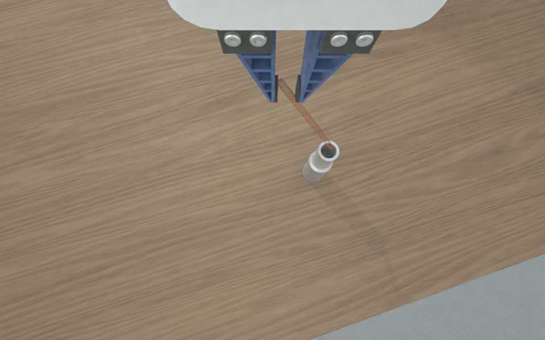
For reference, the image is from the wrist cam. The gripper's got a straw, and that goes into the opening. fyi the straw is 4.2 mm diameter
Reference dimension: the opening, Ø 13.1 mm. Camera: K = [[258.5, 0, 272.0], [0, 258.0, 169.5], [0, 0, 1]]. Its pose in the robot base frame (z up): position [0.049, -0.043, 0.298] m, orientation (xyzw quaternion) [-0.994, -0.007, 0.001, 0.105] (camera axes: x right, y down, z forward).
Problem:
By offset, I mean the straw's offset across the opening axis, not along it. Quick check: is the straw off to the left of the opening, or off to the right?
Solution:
It's off to the right.

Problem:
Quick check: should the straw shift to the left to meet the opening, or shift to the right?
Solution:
It should shift to the left.
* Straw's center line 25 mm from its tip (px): x=320, y=133

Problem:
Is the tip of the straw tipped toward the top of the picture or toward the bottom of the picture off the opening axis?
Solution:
Down

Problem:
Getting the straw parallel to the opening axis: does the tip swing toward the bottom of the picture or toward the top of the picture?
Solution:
Up

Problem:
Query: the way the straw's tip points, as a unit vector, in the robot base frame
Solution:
[0.50, -0.16, -0.85]
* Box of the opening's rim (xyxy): [320, 143, 336, 158]
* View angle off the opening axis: 20°

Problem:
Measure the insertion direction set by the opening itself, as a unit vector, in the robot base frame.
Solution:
[0.00, 0.00, -1.00]

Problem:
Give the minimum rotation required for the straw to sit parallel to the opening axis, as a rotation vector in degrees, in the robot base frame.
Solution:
[9, 30, 0]
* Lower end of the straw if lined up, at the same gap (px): x=329, y=149
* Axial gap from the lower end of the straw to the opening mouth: 3.0 mm

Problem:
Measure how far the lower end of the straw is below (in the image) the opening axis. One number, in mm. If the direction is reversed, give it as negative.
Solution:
-1.9
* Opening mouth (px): x=328, y=150
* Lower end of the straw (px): x=331, y=147

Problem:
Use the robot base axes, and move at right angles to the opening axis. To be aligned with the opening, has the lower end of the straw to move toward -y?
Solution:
Yes
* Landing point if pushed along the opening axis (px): x=330, y=148
